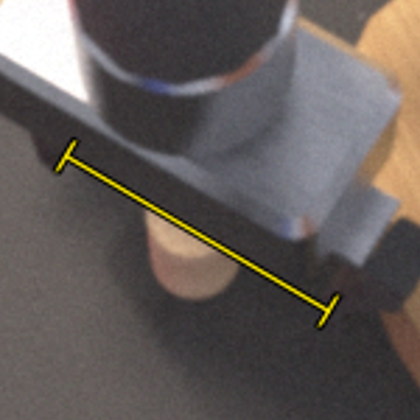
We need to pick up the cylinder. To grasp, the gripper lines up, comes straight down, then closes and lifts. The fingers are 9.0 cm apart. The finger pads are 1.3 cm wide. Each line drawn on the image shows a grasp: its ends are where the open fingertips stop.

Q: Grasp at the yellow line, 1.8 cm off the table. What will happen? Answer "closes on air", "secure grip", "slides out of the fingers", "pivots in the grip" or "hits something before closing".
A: secure grip
